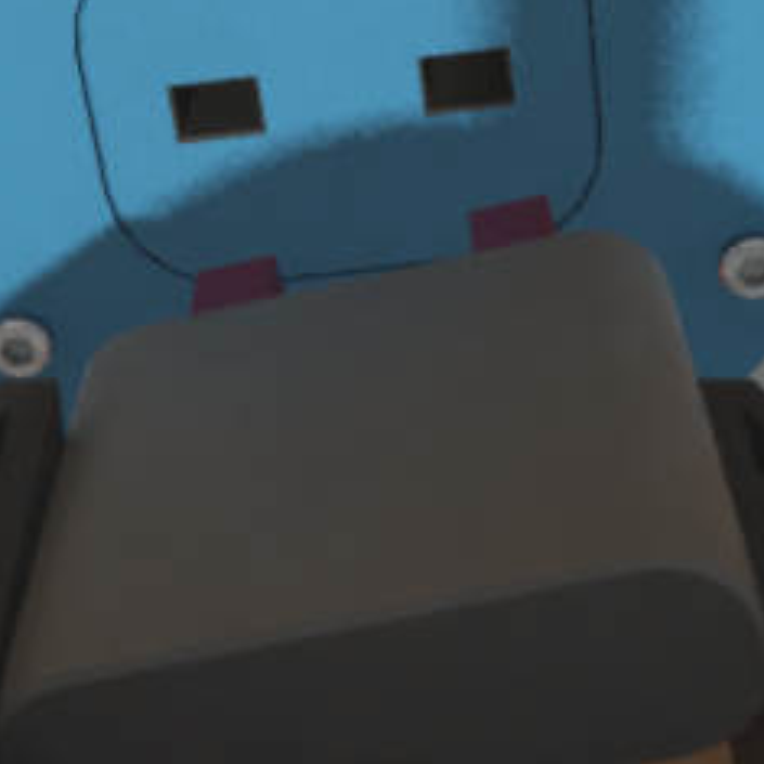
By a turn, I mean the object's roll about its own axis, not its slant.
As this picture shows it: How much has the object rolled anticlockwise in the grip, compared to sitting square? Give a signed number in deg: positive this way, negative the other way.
+14
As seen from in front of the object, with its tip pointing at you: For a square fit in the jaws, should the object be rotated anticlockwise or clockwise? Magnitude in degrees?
14° anticlockwise
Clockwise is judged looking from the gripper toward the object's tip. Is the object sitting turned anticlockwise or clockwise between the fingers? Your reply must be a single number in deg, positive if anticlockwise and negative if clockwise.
+14
